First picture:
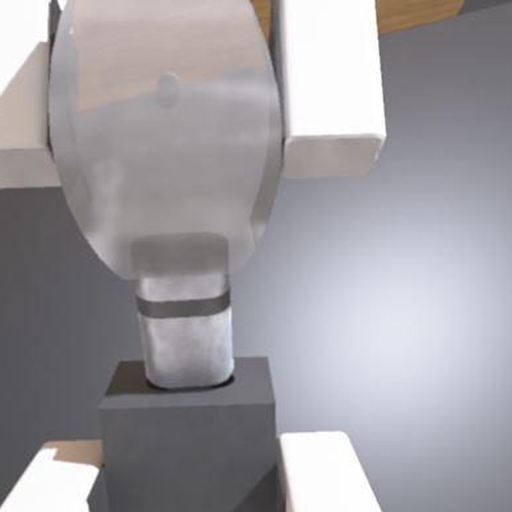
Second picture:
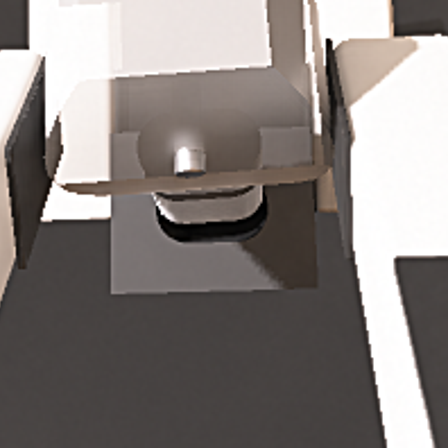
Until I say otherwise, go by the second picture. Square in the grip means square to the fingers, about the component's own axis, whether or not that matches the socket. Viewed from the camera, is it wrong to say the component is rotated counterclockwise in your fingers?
No
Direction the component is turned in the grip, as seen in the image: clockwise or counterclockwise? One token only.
counterclockwise
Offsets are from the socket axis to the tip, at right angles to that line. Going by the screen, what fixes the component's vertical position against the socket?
Bring it lower
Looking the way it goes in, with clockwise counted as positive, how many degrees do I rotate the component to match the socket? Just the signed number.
+2
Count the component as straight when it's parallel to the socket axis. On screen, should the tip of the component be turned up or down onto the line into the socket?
up
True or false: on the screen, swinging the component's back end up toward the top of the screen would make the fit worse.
True
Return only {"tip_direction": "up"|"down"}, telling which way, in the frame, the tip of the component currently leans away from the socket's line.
{"tip_direction": "down"}
